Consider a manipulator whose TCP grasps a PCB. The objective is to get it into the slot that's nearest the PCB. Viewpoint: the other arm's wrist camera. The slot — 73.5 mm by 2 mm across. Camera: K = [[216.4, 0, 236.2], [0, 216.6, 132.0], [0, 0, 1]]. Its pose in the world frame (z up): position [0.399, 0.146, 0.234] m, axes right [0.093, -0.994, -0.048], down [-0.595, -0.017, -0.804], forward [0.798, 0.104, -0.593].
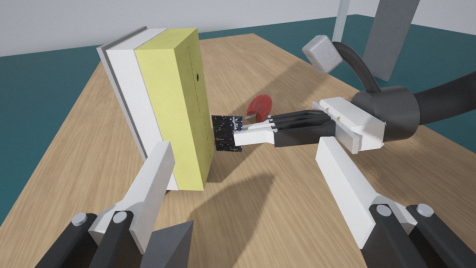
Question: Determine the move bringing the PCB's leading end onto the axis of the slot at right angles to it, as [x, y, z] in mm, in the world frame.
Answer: [-4.9, 0.0, -0.8]
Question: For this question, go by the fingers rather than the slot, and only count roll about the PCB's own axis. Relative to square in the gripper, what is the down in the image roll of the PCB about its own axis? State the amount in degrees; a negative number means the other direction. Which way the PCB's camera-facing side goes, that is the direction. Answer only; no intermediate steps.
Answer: +25
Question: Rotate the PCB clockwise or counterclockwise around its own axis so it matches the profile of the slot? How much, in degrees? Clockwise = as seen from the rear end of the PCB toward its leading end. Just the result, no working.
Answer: 13° clockwise
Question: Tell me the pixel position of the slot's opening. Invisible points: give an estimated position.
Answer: x=207, y=137
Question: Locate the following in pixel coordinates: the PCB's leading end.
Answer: x=214, y=134
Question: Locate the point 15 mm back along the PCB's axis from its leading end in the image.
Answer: x=225, y=135
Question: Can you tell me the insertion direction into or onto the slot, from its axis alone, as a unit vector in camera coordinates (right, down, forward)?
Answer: [-1.00, -0.01, 0.10]
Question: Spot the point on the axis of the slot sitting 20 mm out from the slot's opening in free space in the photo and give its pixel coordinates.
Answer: x=222, y=137
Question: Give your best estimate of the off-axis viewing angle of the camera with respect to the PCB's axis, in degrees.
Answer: 81
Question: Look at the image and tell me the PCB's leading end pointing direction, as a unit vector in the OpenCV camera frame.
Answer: [-1.00, -0.04, 0.05]
